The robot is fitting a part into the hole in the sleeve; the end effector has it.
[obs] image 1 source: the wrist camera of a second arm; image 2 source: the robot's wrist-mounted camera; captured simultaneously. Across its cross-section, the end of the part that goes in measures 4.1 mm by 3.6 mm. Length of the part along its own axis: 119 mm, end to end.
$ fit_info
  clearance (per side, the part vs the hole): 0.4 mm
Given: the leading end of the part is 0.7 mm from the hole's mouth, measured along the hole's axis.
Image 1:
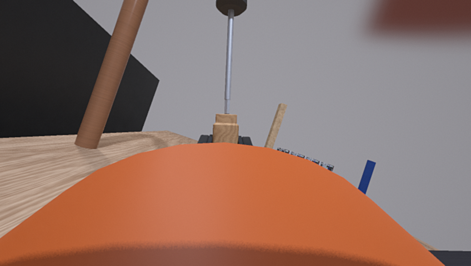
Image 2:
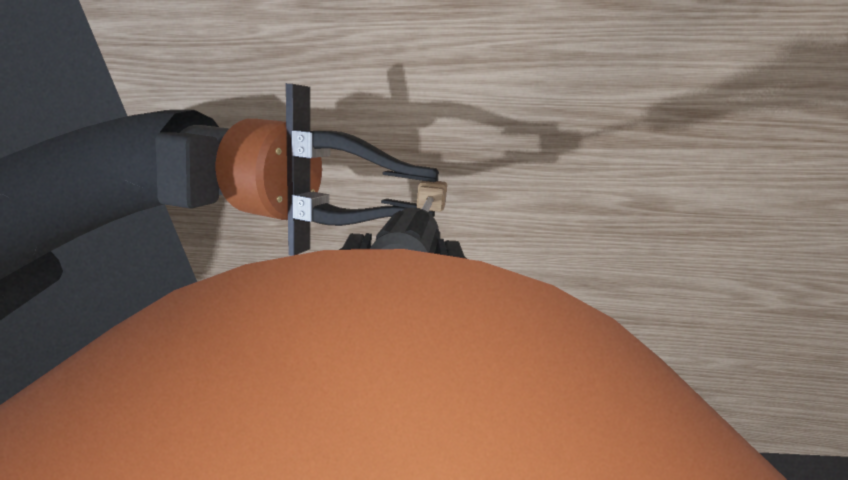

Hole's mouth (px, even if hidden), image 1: (226, 115)
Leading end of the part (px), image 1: (226, 114)
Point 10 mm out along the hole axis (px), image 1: (227, 100)
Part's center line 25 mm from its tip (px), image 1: (228, 78)
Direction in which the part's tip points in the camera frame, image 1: [-0.04, 1.00, 0.00]
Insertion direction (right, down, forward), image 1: [-0.04, 1.00, -0.01]
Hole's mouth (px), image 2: (430, 199)
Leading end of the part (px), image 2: (430, 200)
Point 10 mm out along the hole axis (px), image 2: (428, 202)
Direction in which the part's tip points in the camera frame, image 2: [0.11, -0.28, 0.95]
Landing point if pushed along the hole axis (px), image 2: (430, 199)
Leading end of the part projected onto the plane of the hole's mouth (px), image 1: (226, 115)

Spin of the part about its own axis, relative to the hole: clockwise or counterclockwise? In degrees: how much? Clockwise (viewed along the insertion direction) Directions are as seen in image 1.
Unclear from this view: probably between 11 deg clockwise and 25 deg counterclockwise. I'd look again from closer, or from another side.

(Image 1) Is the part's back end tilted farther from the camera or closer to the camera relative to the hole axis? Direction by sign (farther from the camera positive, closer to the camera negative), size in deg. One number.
0

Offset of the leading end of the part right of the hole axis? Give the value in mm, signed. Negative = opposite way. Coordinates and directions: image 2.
0.0
